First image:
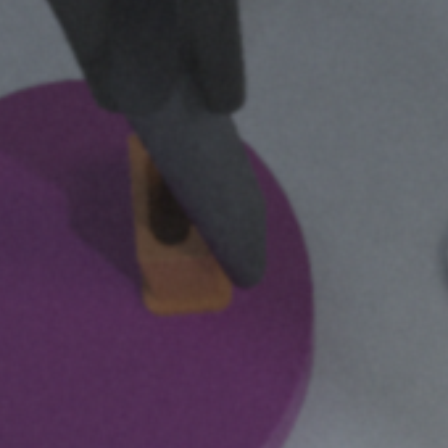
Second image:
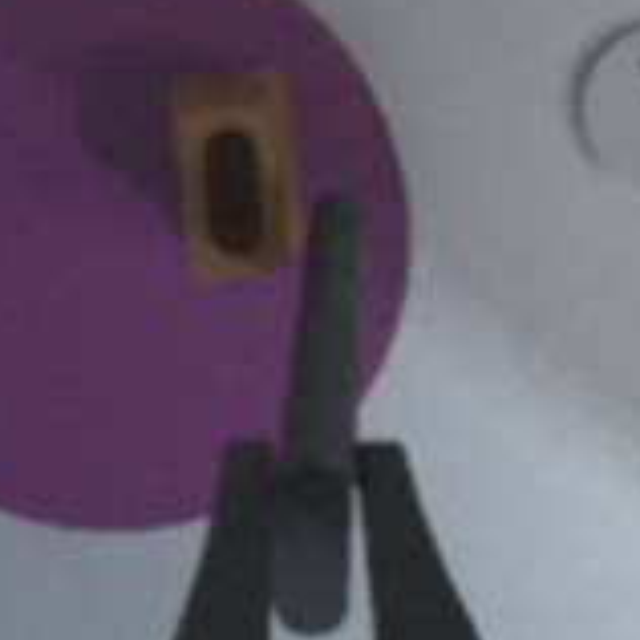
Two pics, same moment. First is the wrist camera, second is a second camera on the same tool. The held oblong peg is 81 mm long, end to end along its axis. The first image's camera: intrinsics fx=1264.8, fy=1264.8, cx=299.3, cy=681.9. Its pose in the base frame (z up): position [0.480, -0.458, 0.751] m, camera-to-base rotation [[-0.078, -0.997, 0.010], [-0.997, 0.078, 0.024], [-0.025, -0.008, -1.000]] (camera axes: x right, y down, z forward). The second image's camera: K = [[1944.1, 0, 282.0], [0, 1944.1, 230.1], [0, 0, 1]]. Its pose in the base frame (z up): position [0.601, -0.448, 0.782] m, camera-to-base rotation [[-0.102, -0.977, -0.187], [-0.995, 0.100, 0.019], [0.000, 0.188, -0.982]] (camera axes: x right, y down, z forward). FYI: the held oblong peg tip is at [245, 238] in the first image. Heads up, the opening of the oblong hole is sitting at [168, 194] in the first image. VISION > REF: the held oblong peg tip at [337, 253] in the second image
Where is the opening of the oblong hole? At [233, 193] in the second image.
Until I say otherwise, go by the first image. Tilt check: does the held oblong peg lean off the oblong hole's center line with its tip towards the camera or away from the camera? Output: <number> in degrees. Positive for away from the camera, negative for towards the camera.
5

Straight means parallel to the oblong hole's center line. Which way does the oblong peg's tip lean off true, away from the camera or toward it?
Away

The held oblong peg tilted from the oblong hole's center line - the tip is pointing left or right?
Right

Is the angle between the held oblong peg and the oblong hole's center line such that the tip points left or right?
Right

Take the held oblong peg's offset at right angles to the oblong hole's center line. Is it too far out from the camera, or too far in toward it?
Too far in toward the camera, 10 mm.

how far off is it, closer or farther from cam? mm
closer, 10 mm

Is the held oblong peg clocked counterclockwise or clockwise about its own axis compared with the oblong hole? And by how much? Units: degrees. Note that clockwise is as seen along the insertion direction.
6 deg clockwise

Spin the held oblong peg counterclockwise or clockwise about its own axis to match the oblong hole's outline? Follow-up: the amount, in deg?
6 deg counterclockwise

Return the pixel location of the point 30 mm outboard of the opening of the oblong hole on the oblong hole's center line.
[140, 108]

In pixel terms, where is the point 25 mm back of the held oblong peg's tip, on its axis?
[223, 194]

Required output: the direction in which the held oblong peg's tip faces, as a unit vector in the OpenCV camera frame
[0.08, -0.10, 0.99]

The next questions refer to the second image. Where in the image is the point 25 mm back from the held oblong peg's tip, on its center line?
[331, 322]

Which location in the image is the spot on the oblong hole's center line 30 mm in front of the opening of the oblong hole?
[226, 240]

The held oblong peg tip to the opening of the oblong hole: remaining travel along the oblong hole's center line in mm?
1 mm

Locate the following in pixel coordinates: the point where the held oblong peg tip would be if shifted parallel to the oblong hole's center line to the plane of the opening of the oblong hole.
[337, 251]

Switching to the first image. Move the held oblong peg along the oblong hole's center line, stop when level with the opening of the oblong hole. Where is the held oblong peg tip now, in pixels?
[246, 240]

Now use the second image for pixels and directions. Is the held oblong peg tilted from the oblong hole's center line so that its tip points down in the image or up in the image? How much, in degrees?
6 deg up

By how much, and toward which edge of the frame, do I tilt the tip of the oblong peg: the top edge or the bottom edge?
6° toward the bottom edge
